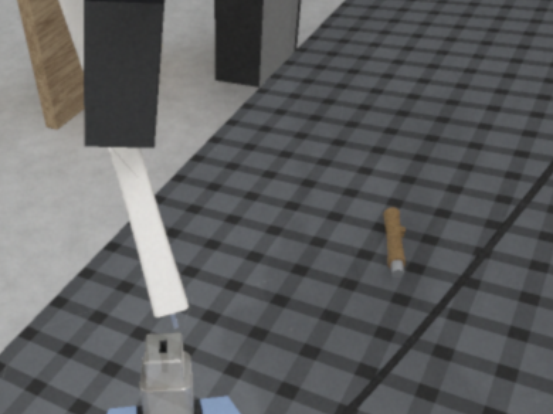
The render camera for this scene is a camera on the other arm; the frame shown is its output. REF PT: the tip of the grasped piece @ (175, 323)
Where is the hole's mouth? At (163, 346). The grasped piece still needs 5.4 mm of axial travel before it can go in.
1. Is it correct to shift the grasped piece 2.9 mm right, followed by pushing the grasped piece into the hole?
No. That move goes the wrong way. Tilt the grasped piece's back end 10° right, pivoting on its leading end. Turn it 7° clockwise, as seen from its back end. Shift the grasped piece 2.9 mm left. Then guide it straight in.

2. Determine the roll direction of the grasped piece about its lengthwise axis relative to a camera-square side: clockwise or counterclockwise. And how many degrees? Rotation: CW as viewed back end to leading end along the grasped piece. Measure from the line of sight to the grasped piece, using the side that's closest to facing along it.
Hard to tell from this view: somewhere between 20° clockwise and 10° counterclockwise. I'd look again from closer, or from another side.

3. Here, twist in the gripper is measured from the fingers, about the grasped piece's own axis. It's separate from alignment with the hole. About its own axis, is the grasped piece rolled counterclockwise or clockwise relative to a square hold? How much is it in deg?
Unclear from this view: probably between 11° clockwise and 20° counterclockwise. A closer look or another angle would help.

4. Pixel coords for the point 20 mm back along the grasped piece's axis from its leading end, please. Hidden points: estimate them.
(149, 232)

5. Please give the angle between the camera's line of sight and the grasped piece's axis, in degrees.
60

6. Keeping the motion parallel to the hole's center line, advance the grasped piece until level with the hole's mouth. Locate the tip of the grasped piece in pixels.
(177, 345)

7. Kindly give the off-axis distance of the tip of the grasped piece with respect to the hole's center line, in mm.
2.9
